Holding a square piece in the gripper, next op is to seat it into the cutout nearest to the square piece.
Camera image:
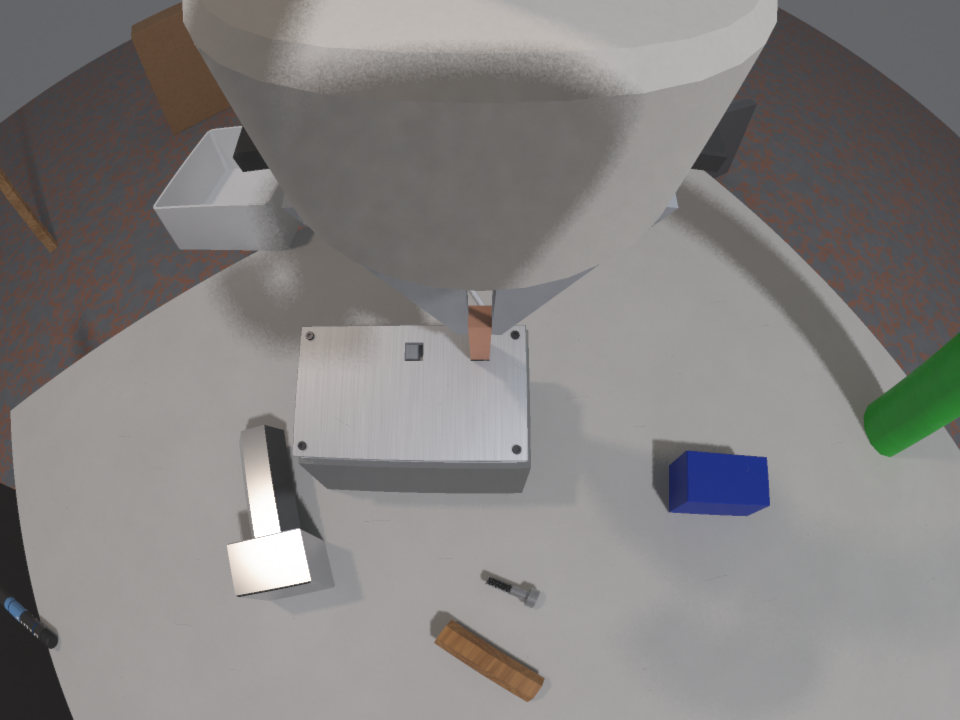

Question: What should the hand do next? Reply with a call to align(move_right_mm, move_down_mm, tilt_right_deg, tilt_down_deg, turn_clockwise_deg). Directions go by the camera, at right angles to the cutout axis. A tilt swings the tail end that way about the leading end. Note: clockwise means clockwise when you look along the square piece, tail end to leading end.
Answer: align(0.0, 0.1, 0, 0, 0)
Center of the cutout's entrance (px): (480, 351)
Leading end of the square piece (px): (479, 350)
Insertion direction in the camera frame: [0.00, 0.24, 0.97]
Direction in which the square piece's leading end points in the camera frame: [0.00, 0.24, 0.97]

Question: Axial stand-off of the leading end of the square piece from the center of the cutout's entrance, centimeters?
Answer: Unclear from nearly end-on: about 0.00 to 0.60 cm. A side view would help.
